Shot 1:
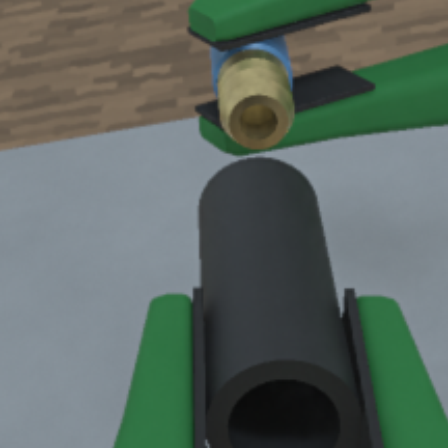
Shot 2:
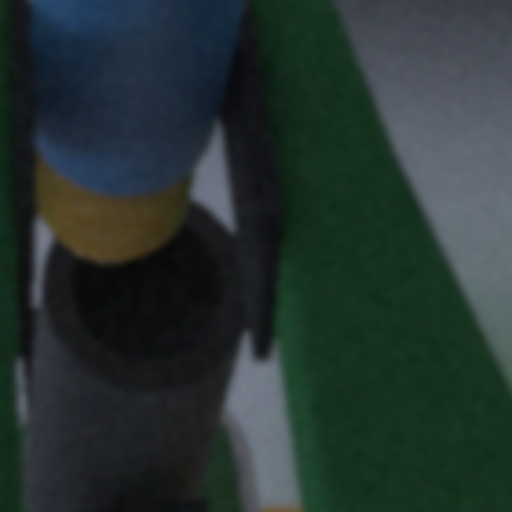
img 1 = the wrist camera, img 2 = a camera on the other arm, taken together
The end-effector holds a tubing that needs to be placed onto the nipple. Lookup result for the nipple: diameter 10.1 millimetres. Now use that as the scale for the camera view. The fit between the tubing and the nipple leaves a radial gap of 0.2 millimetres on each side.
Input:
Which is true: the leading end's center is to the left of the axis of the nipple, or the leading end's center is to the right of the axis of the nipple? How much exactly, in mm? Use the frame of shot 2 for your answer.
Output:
3 mm right
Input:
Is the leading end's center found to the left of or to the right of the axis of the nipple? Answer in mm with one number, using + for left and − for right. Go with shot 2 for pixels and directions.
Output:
-3
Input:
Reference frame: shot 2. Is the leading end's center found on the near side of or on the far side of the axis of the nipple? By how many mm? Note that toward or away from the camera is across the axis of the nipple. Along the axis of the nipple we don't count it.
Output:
2 mm to the far side
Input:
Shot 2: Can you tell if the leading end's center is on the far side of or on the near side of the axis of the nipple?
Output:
Far side
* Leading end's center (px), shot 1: (258, 210)
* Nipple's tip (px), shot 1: (258, 122)
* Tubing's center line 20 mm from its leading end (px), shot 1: (268, 294)
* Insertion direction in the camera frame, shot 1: [0.01, -0.36, 0.93]
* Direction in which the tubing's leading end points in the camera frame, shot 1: [0.01, -0.36, 0.93]
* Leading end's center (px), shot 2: (147, 285)
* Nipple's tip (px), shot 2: (107, 201)
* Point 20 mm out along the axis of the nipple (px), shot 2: (92, 313)
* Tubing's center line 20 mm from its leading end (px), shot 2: (129, 381)
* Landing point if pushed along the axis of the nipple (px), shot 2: (166, 182)
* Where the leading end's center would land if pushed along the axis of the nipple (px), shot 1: (250, 148)
